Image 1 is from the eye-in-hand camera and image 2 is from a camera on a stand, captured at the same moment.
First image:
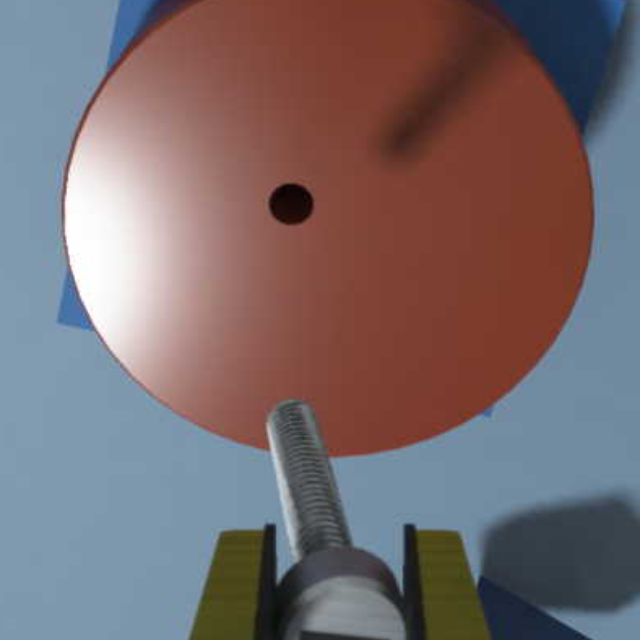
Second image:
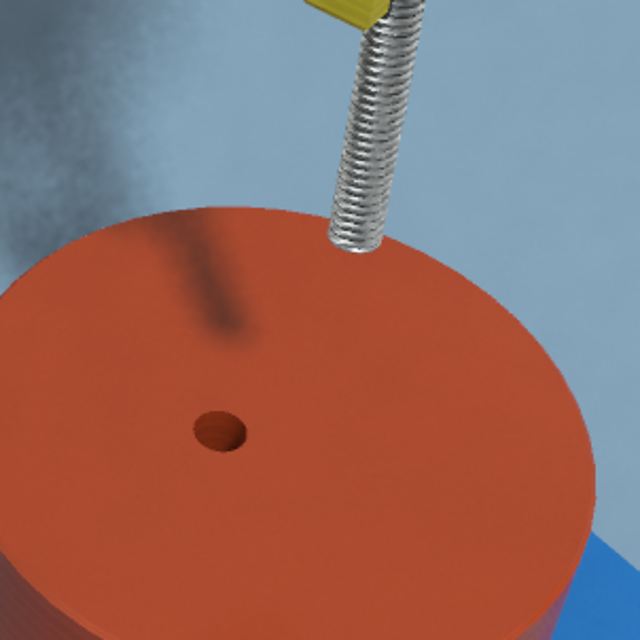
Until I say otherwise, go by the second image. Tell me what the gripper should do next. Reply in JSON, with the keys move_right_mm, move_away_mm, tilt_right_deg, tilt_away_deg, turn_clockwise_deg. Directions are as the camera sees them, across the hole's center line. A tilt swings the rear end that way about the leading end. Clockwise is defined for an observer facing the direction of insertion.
{"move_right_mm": -14.0, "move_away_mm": 4.2, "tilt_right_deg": 2, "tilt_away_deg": -10, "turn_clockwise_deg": 0}
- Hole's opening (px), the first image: [291, 204]
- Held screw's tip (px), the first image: [291, 420]
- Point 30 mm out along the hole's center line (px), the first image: [284, 272]
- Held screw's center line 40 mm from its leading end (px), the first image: [329, 577]
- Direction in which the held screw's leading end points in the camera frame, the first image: [-0.15, -0.18, 0.97]
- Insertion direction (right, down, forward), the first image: [0.00, -0.28, 0.96]
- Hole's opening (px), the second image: [220, 431]
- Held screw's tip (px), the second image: [354, 239]
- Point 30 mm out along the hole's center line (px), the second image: [243, 304]
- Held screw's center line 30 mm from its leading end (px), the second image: [386, 59]
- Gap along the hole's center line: 0.0519 m
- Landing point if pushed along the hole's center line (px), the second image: [301, 469]
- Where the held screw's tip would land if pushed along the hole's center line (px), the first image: [301, 271]
